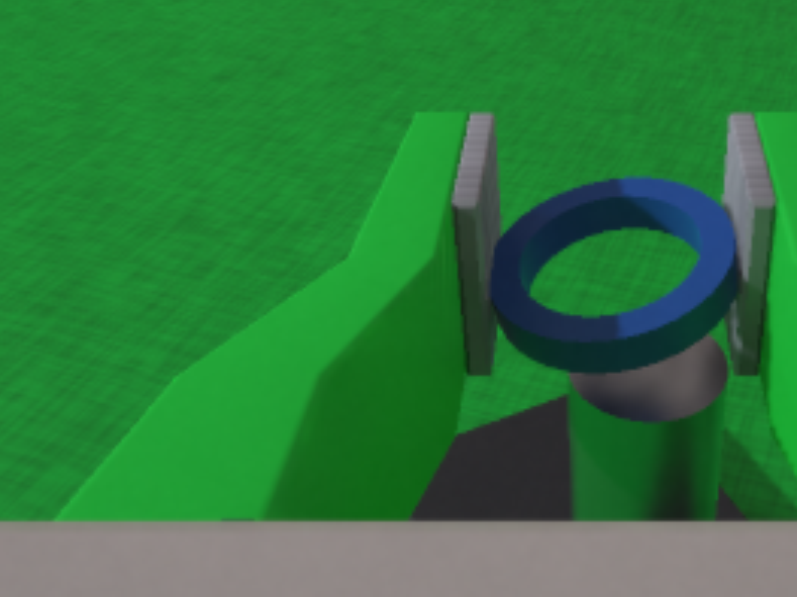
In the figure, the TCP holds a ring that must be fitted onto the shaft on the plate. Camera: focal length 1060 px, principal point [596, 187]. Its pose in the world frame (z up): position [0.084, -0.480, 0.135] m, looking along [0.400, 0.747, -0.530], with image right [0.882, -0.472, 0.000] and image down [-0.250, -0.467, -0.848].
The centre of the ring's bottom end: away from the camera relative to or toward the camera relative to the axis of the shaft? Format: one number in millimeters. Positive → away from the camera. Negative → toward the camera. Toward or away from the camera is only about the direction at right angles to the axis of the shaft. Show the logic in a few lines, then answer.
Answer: Bottom at [616, 285], shaft at [647, 364]
Gap along the axis ≈ 11.4 mm
Pushed straight on, it lands at [615, 374]
Its miss has a component of 11.0 px toward the camera
Scale that way ≈ 6.57 px/mm
Offset = 11.0 / 6.57 = 1.7 mm
=> -1.7
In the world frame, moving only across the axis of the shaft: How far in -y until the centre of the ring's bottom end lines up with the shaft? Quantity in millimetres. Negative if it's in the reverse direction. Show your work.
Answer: Move right ≈ 3.3 mm, along [0.86, -0.51, 0.00]
Move away from the camera ≈ 1.7 mm, along [0.51, 0.86, 0.00]
y: 3.3 × -0.51 + 1.7 × 0.86 = -0.2 mm
=> +0.2
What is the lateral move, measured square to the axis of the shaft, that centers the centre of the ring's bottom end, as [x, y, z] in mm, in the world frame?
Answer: [3.7, -0.2, 0.0]
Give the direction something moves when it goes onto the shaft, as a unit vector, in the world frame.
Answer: [0.00, 0.00, -1.00]
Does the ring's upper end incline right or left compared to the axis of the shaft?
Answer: left
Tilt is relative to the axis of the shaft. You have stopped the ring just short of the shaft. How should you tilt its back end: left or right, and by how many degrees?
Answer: Right, 10°
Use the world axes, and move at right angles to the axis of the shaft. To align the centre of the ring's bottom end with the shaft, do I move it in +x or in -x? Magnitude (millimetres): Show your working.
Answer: Move right ≈ 3.3 mm, along [0.86, -0.51, 0.00]
Move away from the camera ≈ 1.7 mm, along [0.51, 0.86, 0.00]
x: 3.3 × 0.86 + 1.7 × 0.51 = 3.7 mm
=> +x, 3.7 mm
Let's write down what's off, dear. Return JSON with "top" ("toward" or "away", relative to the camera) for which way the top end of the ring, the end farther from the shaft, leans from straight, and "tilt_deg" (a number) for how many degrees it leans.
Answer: {"top": "toward", "tilt_deg": 4}
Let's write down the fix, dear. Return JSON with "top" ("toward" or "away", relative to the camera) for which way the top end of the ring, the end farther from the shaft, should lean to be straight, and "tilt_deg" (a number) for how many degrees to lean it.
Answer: {"top": "away", "tilt_deg": 4}
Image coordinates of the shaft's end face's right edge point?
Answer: [728, 367]
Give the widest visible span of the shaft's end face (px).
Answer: 160 px
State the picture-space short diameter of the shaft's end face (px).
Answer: 107 px
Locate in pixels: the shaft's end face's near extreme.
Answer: [647, 422]
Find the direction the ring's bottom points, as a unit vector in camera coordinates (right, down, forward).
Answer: [0.18, 0.80, 0.57]
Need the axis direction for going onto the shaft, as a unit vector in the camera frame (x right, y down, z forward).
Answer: [0.00, 0.85, 0.53]
